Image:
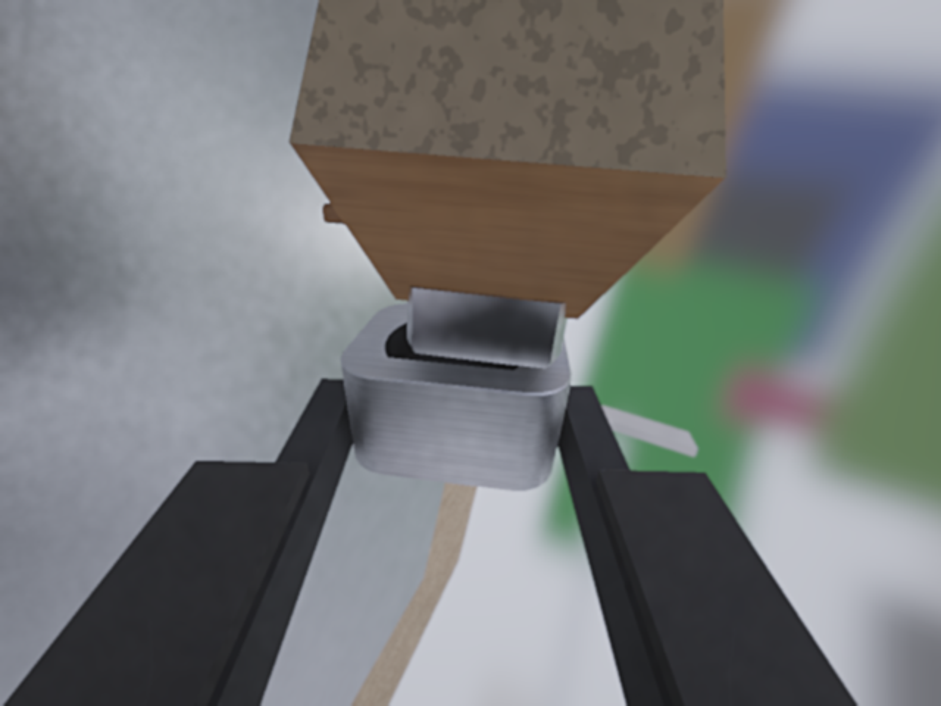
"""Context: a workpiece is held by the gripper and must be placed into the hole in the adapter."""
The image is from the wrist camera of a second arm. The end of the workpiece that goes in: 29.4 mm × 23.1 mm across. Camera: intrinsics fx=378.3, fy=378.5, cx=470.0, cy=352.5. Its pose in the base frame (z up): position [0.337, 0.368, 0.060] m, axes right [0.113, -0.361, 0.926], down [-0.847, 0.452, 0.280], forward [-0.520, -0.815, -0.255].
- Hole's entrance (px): (456, 343)
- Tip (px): (483, 343)
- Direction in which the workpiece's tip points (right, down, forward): [-0.08, 0.91, 0.41]
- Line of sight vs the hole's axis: 62°
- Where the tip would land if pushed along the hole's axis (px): (482, 357)
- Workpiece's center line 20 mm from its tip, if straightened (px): (490, 238)
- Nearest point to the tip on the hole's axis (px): (457, 329)

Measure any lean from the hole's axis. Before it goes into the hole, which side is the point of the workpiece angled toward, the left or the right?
It's angled toward the left.

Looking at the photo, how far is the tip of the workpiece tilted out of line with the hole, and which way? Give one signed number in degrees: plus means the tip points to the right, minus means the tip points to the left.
-2°

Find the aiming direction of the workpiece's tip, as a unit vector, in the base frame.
[-0.99, 0.11, 0.08]

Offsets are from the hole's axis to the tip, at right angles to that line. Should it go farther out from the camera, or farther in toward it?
Farther out from the camera, 5 mm.

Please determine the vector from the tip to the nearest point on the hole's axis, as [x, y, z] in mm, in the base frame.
[-0.5, -3.3, -7.0]

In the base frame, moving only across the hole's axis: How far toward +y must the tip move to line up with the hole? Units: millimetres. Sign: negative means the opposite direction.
-3

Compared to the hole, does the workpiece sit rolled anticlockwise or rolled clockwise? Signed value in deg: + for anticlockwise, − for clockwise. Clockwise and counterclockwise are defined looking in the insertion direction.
0

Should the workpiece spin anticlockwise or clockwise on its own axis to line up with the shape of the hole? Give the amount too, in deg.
0°

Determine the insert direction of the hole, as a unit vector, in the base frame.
[-1.00, 0.00, 0.08]

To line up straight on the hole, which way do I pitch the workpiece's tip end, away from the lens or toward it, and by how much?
Away from the lens, 6°

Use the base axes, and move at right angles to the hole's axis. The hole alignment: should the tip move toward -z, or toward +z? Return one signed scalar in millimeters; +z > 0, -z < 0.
-7
